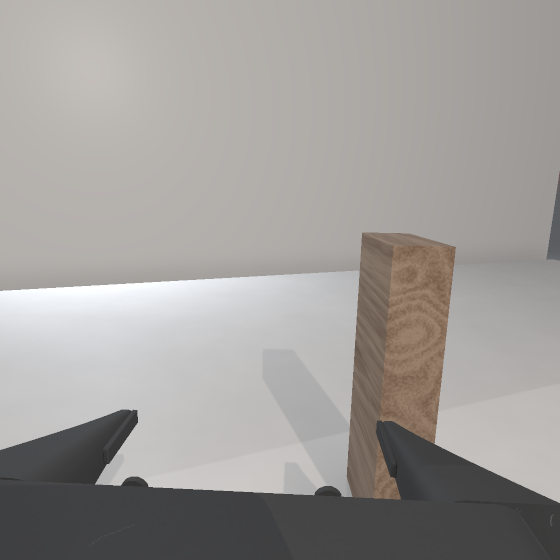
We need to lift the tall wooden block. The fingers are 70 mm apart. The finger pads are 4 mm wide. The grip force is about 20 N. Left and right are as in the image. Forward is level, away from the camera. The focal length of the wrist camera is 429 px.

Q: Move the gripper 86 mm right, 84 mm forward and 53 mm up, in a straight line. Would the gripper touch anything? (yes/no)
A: yes

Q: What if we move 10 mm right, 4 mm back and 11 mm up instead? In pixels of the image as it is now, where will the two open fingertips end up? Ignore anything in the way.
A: [168, 388] and [419, 399]

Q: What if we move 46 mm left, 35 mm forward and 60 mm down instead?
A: [59, 504] and [231, 513]
